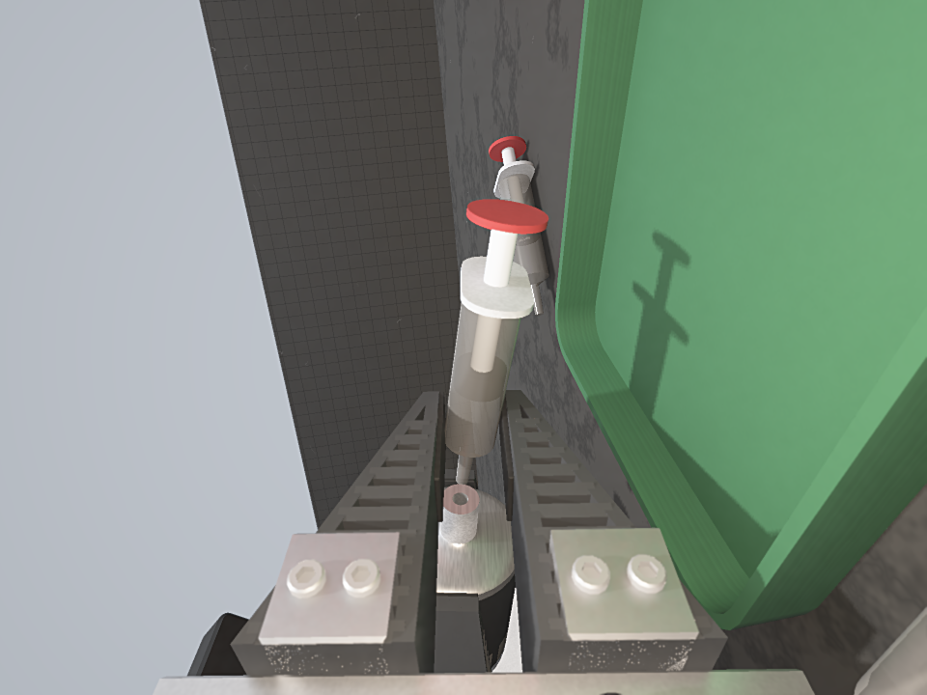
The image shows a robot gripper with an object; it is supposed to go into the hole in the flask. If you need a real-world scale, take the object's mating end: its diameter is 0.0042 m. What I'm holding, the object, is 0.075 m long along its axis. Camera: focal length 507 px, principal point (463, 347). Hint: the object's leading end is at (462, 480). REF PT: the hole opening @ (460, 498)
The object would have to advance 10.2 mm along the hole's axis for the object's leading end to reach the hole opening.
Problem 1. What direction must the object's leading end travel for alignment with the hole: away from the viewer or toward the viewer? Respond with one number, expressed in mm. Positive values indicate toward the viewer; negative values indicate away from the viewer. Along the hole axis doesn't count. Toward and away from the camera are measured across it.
-2

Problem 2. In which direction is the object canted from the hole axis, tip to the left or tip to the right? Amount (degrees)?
left, 4°

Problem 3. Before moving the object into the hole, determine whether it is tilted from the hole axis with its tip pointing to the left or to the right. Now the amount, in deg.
left, 4°

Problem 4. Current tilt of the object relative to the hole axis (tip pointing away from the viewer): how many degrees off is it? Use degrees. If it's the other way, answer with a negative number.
-1
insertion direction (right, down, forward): [-0.04, 0.84, 0.54]
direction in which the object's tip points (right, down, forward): [-0.12, 0.84, 0.53]
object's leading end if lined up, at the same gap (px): (461, 474)
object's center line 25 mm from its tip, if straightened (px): (466, 409)
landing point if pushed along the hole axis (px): (460, 505)
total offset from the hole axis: 2 mm
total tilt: 4°
